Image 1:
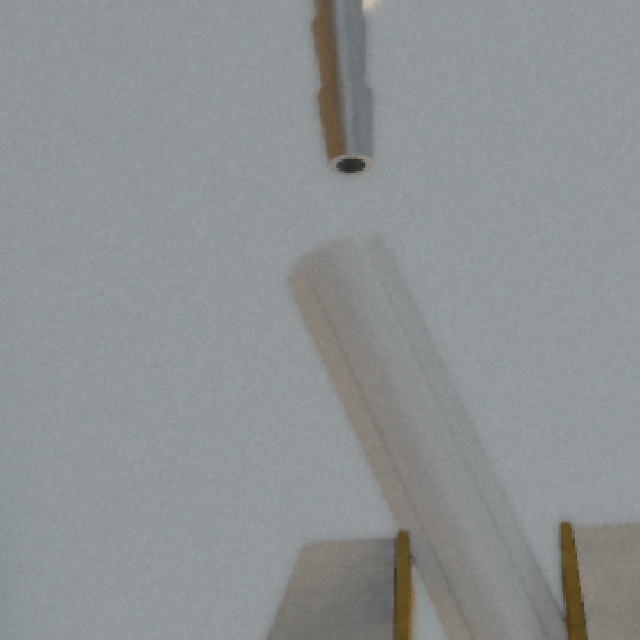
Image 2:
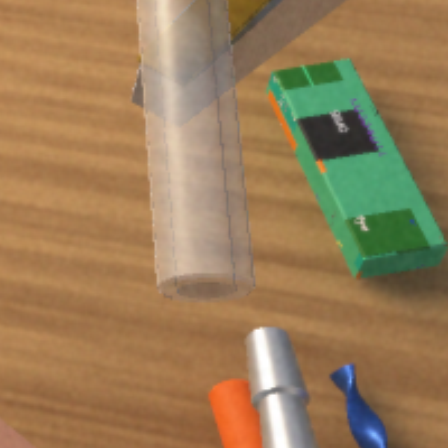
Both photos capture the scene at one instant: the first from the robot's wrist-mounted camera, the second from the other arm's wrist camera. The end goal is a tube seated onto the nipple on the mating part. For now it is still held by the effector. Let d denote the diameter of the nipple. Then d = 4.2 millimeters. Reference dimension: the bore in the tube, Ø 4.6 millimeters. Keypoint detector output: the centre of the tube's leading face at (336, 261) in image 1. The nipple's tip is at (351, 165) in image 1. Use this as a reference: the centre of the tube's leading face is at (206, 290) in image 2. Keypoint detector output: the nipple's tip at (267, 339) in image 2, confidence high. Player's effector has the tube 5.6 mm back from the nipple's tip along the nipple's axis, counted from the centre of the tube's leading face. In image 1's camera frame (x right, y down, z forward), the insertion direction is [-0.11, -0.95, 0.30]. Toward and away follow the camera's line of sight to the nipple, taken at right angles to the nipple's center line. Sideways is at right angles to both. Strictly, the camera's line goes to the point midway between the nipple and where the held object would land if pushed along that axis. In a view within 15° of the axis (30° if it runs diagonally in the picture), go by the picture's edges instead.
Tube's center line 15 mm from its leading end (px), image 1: (420, 443)
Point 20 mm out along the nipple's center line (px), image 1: (372, 431)
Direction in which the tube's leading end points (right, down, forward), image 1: [-0.42, -0.87, 0.25]
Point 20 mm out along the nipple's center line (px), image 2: (226, 146)
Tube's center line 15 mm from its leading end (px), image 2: (191, 123)
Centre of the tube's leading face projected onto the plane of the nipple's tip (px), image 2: (216, 348)
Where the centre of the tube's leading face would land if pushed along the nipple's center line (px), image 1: (331, 191)
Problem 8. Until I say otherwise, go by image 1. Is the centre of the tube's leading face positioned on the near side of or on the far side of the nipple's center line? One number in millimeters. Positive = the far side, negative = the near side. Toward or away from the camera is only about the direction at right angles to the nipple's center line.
3.6
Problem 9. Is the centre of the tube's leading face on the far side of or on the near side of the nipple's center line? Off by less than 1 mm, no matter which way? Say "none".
Far side
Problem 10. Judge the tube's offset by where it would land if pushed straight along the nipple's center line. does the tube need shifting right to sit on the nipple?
yes
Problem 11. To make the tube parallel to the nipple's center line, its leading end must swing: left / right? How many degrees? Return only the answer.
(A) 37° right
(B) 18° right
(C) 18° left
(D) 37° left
B
